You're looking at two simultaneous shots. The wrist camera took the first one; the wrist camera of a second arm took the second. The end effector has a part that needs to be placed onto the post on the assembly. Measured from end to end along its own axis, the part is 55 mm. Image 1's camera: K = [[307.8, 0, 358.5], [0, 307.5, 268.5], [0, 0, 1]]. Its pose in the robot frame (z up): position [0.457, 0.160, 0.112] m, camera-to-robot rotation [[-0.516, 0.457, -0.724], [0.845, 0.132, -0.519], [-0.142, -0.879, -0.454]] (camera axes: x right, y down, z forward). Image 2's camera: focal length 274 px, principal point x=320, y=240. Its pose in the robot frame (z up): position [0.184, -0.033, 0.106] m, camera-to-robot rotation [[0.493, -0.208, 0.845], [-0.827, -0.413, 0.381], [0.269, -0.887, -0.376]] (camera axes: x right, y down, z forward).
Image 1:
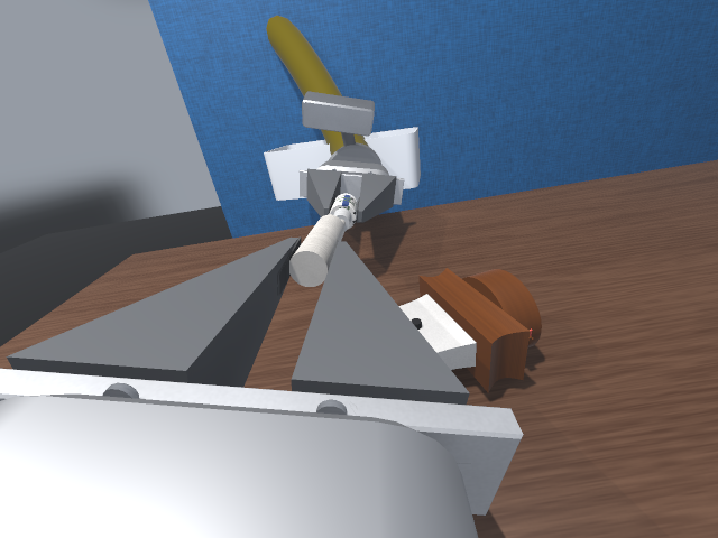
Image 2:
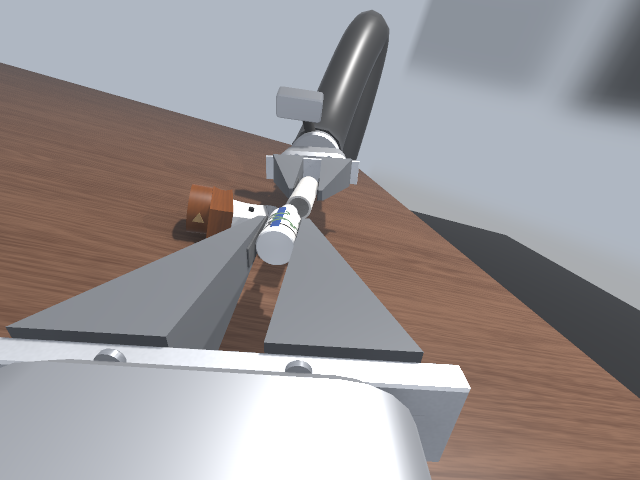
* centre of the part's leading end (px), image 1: x=330, y=228
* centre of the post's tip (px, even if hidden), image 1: x=339, y=228
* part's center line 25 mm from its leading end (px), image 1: x=322, y=243
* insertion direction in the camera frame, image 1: [0.03, -0.42, 0.91]
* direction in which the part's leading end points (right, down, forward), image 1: [0.08, -0.42, 0.90]
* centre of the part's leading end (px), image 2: x=298, y=207
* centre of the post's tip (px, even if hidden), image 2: x=290, y=207
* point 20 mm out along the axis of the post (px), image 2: x=294, y=198
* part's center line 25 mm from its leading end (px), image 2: x=303, y=196
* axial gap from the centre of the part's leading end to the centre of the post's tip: 0.6 mm
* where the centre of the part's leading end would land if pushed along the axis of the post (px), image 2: x=298, y=208
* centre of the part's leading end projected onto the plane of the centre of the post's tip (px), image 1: x=330, y=228
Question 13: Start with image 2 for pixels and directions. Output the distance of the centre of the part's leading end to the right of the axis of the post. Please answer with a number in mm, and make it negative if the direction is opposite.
4.7
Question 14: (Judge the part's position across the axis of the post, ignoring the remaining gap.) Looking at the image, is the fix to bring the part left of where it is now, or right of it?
The fix is to bring it left.
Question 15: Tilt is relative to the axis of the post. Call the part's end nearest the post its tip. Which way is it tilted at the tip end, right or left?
left
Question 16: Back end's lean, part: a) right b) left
a
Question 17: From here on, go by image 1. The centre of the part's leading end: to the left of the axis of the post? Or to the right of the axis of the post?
left
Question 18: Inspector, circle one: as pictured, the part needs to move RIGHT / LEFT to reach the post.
Right
